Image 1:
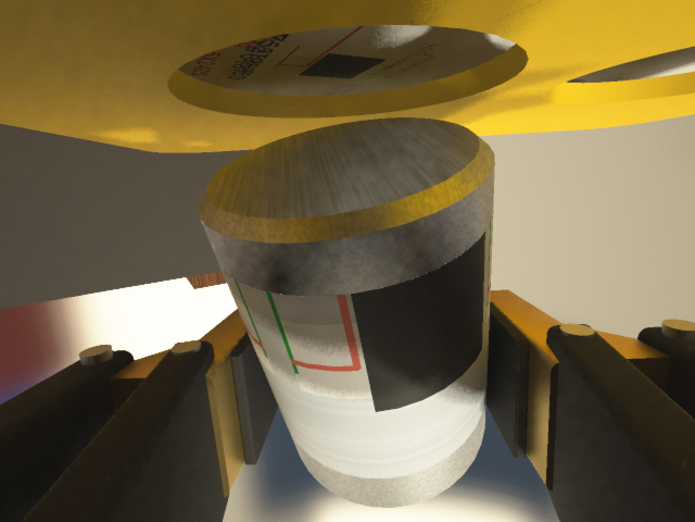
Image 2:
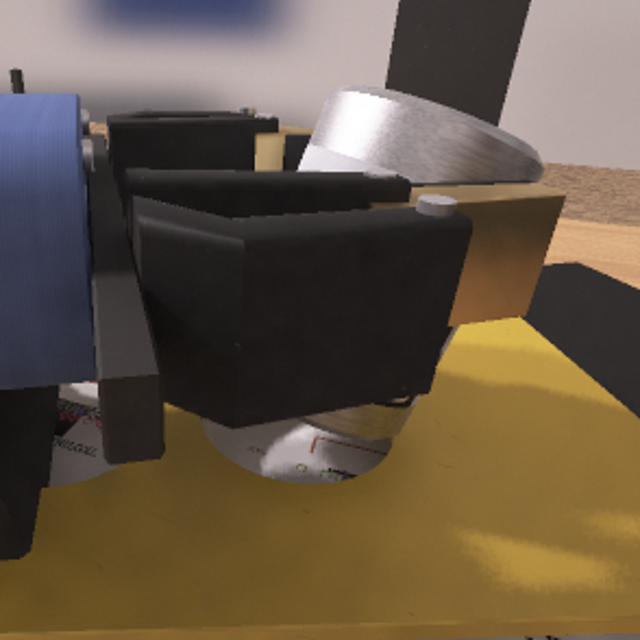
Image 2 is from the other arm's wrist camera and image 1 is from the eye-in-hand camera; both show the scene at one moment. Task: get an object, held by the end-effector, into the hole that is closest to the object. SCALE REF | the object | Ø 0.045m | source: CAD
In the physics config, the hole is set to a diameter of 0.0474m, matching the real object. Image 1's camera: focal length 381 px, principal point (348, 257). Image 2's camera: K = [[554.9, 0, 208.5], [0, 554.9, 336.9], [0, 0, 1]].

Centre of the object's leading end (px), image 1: (339, 155)
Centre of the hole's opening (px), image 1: (347, 90)
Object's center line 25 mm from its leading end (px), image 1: (363, 284)
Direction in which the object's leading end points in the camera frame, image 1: [-0.17, -0.83, -0.53]
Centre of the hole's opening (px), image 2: (295, 415)
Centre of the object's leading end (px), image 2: (309, 389)
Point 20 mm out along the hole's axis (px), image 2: (304, 346)
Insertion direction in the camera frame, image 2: [-0.03, 0.87, 0.49]
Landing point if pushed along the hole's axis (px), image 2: (305, 419)
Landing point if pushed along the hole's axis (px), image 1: (335, 94)
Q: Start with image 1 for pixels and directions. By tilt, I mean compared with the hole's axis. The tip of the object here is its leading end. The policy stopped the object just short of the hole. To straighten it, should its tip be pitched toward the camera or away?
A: Its tip should be pitched away from the camera.
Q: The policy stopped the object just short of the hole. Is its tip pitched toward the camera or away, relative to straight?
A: Its tip is pitched toward the camera.
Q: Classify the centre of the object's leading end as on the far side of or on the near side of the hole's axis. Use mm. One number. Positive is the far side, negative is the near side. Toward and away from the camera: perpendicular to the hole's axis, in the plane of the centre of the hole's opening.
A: 2.0
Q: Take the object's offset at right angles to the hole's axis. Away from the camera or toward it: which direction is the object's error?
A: Away from the camera.
